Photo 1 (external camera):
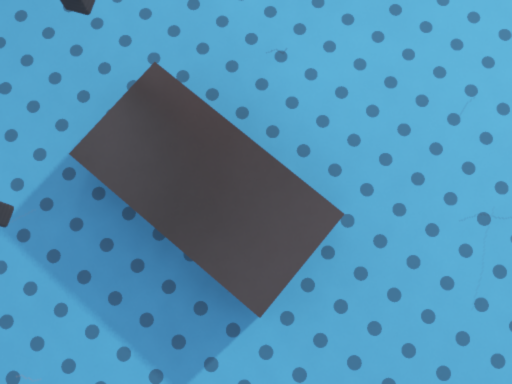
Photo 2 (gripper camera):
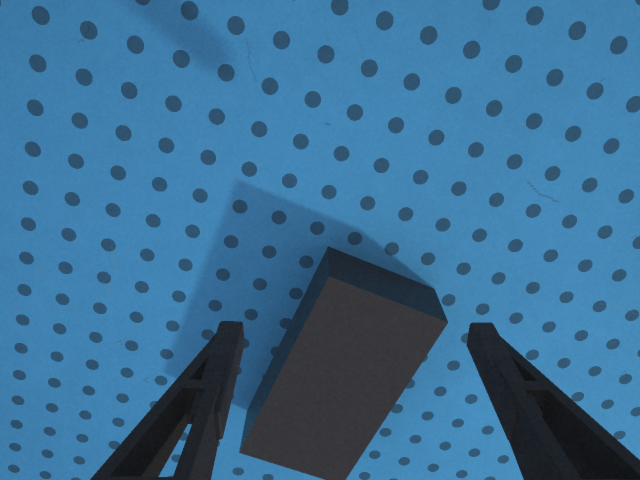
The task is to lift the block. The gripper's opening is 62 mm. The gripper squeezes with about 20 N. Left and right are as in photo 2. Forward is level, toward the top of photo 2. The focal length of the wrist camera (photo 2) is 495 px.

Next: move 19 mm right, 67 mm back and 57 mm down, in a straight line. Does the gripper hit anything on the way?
Yes.
